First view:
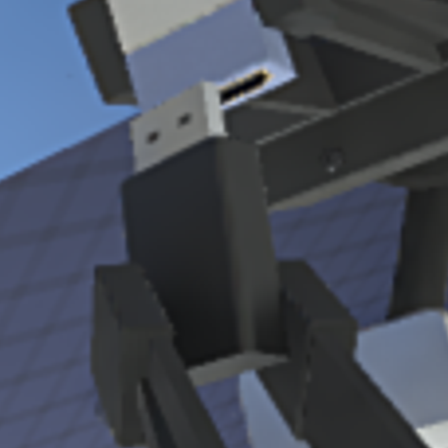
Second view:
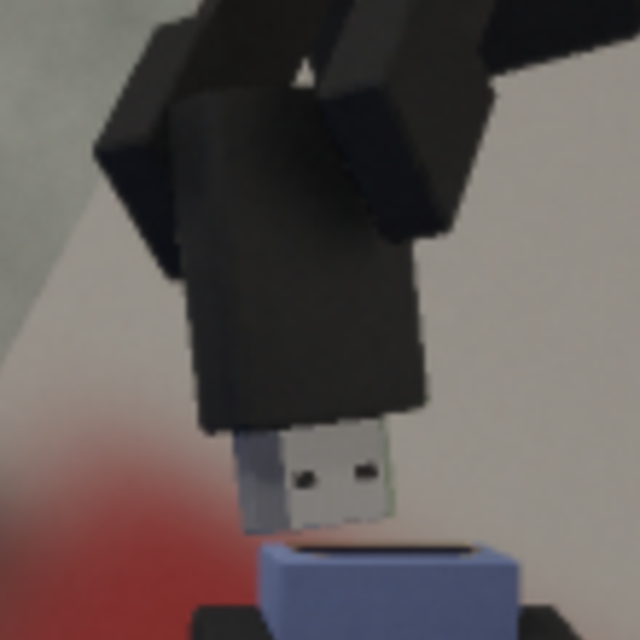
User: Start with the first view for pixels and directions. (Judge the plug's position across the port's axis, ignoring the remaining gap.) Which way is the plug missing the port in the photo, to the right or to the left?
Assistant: It's missing it to the left.
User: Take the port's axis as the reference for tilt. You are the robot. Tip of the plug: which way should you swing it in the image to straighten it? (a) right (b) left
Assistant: b
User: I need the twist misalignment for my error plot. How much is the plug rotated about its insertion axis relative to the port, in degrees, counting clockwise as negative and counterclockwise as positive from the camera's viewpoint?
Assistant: 20°
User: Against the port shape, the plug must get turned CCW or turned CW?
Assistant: CW
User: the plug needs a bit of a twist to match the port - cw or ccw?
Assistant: cw
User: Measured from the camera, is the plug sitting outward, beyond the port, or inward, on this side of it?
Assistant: Inward
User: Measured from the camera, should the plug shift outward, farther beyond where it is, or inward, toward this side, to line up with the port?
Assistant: Outward
